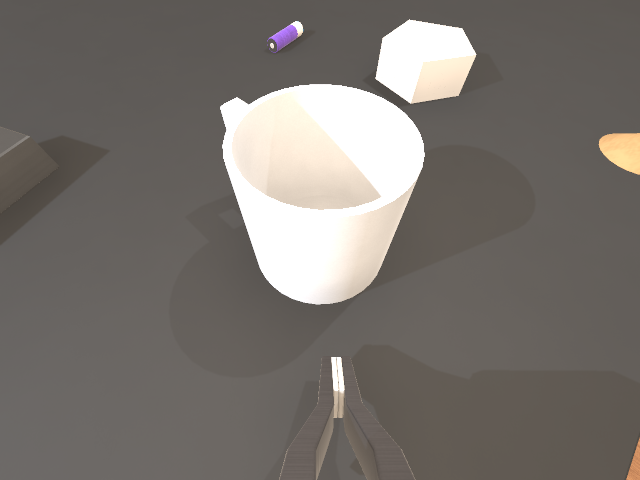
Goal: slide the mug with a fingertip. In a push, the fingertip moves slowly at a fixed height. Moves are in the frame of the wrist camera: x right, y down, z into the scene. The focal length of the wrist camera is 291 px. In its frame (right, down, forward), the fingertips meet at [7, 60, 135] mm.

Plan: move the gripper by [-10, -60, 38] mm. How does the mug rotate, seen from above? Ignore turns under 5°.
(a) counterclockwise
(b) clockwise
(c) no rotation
c
